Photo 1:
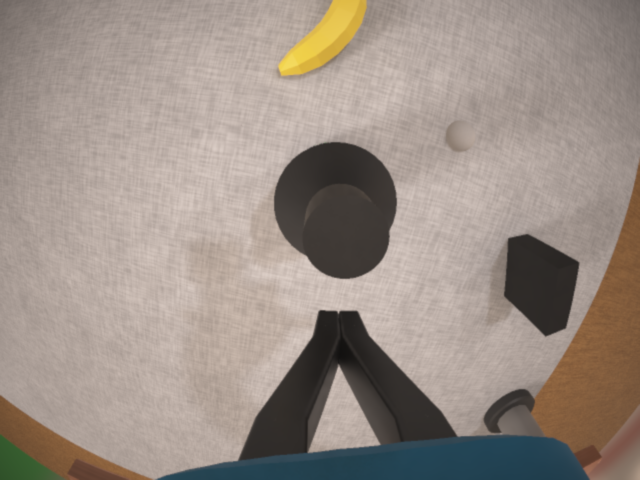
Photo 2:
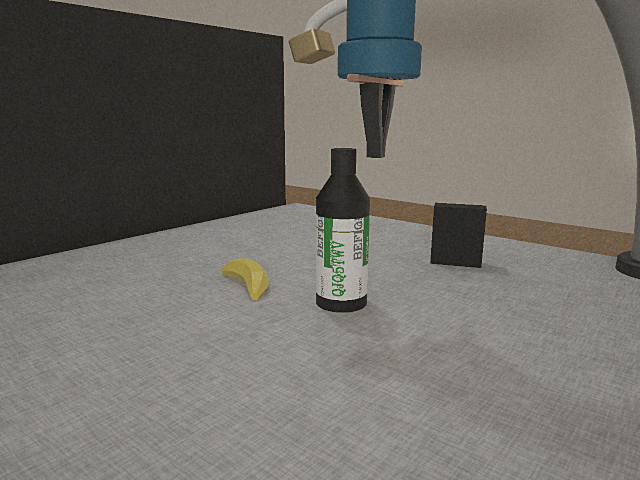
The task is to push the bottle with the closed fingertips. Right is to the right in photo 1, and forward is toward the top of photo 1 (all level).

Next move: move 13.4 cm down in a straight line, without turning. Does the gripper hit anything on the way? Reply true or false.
true
